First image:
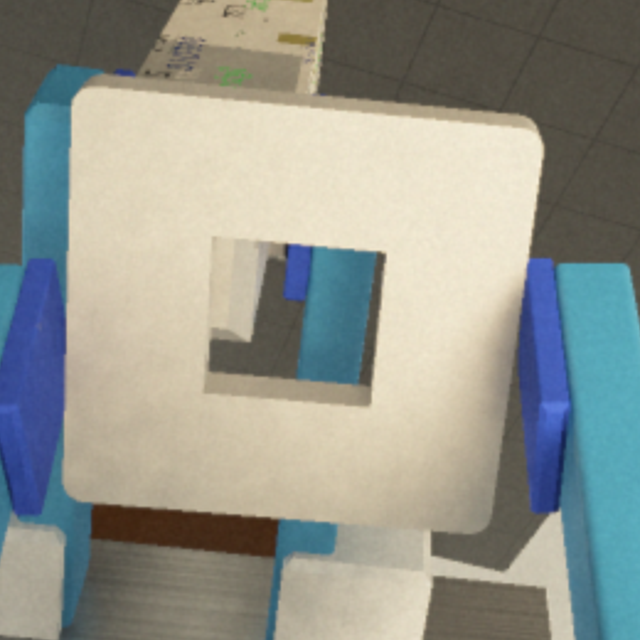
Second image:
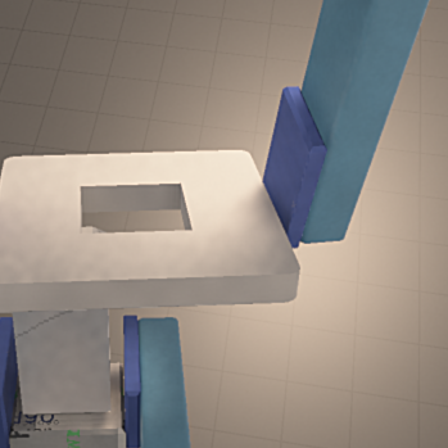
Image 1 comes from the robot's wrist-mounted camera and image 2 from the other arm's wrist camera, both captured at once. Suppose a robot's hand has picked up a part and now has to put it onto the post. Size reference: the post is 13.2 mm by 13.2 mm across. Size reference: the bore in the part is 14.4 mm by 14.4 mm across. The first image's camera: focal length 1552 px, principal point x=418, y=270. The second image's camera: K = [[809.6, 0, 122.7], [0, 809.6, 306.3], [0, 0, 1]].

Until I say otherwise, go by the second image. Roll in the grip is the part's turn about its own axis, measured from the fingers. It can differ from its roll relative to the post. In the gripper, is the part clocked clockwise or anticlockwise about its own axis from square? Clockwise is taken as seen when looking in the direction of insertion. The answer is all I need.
Clockwise

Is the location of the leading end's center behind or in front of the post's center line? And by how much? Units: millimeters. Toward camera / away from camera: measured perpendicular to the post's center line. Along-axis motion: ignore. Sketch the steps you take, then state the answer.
The second image: leading end at x=133, y=234, post at x=59, y=242
The first image: leading end at x=296, y=304, post at x=178, y=275
Let g be the gap along the axis, d the offset away from the second image's camera, and s the offset to the right in the second image
s ≈ 10.3 mm
In the second image it looks 0.5 mm out along the axis: 0.88 g + 0.48 d - 0.02 s = 0.5
In the first image it looks -0.8 mm out along the axis: 0.4 g - 0.89 d - 0.23 s = -0.8
Solving: g = 1.4 mm, d = -1.1 mm
=> In front, 1.1 mm

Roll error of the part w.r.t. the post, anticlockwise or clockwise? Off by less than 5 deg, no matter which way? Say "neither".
neither

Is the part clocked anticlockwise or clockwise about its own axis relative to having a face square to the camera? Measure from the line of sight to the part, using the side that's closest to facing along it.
Anticlockwise

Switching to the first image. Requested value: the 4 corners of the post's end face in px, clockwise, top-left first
x=128, y=219, x=235, y=231, x=227, y=328, x=122, y=317

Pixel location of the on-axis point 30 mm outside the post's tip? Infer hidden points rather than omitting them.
x=122, y=439

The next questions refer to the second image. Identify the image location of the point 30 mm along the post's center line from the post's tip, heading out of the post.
x=44, y=21

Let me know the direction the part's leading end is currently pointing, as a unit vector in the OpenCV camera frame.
[0.01, 0.84, 0.55]

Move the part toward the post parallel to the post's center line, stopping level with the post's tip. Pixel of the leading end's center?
x=133, y=244

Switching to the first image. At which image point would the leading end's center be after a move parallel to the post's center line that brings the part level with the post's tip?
x=297, y=297
